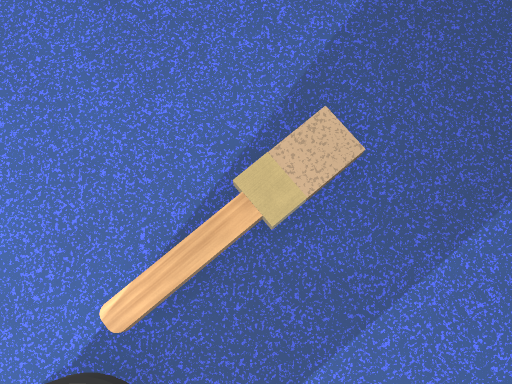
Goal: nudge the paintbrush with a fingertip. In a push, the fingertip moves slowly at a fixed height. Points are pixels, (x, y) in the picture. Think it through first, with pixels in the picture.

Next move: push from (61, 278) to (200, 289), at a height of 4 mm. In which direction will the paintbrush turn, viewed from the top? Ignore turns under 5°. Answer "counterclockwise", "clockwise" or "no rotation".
Center of mass: (247, 209)
Looking along the push, its line passes 48 mm right of the center of mass.
Pushing on the right turns it counterclockwise.
Answer: counterclockwise
